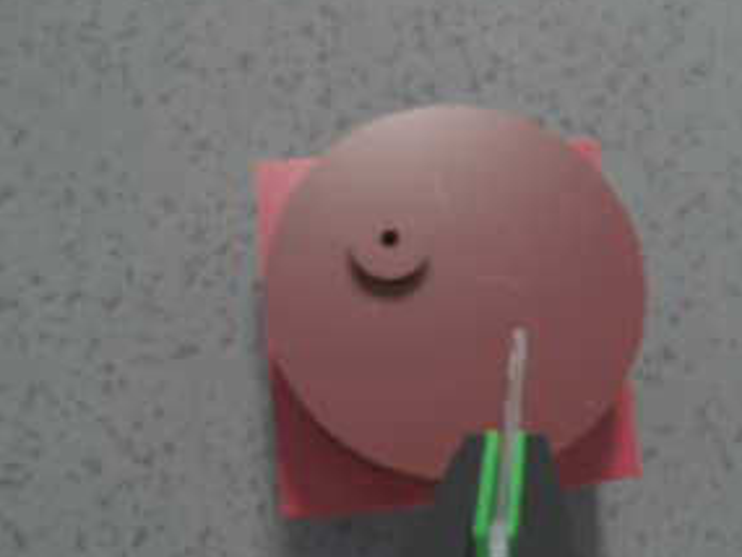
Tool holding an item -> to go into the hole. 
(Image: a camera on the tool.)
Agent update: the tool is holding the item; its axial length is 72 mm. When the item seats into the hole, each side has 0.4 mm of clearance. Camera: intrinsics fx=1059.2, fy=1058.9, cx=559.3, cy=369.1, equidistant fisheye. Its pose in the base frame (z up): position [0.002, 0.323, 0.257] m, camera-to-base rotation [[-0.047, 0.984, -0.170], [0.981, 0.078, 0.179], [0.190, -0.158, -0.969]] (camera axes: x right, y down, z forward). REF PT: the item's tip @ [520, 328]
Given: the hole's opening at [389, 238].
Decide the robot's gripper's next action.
Swing the item's top 9° right and 31° up in the image, pivoting on its tip. Shift the item 23.5 mm left and 15.8 mm up in the image. Then slide it straight in.
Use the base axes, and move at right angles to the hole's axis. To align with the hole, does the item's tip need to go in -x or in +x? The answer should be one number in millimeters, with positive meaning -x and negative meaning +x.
14.6
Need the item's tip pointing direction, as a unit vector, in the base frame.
[-0.52, 0.14, -0.84]
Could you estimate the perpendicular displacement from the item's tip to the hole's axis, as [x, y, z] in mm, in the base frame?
[-14.6, -24.2, 0.0]
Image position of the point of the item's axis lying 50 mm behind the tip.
[507, 455]
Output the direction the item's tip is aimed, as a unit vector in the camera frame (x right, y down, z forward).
[0.00, -0.37, 0.93]
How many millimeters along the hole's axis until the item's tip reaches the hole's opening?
1.2 mm
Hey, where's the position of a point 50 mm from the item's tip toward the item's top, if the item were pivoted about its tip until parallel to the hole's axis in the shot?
[579, 253]
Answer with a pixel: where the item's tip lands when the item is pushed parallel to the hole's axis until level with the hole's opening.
[519, 329]
